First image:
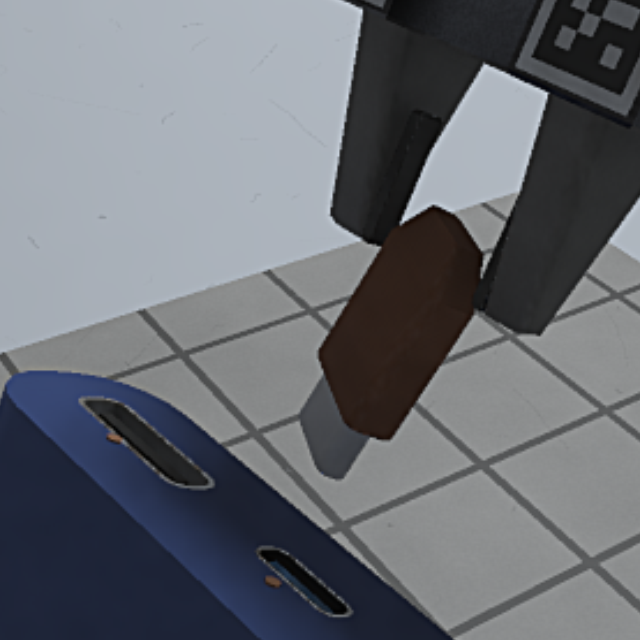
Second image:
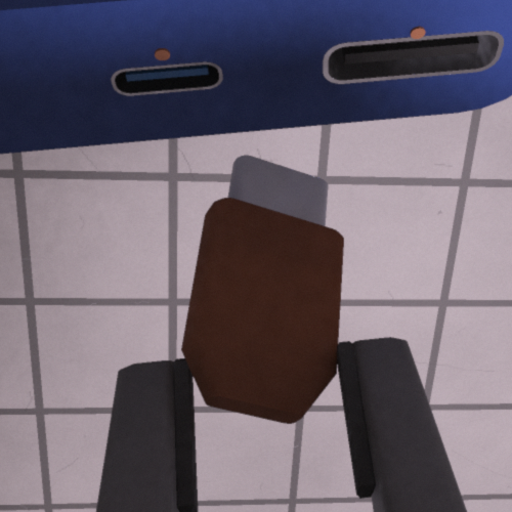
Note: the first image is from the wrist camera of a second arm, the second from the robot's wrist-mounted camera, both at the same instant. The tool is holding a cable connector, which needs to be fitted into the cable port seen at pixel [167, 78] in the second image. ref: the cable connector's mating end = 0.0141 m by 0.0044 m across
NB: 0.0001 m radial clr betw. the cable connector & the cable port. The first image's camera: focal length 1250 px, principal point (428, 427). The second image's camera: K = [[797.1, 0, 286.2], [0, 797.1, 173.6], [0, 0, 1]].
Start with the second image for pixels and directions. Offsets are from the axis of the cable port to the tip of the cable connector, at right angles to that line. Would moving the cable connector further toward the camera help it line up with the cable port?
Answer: Yes

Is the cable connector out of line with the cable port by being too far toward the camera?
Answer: No

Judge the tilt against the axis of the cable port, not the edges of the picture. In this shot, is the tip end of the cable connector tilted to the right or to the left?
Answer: It's tilted to the right.

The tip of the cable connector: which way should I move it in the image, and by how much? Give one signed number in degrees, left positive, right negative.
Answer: 11°

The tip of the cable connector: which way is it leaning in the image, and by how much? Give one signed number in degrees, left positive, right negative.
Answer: -11°

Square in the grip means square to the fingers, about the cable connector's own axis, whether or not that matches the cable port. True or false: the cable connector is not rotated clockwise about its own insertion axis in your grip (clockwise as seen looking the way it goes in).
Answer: False

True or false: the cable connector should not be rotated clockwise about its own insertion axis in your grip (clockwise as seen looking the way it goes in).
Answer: True

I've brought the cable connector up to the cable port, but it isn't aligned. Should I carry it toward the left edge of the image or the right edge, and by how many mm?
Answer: The left edge, 14.8 mm

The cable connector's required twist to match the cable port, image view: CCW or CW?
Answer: CCW

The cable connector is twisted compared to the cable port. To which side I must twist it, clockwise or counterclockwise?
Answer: Counterclockwise

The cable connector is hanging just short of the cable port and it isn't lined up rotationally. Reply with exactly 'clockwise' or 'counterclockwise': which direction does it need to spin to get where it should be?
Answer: counterclockwise
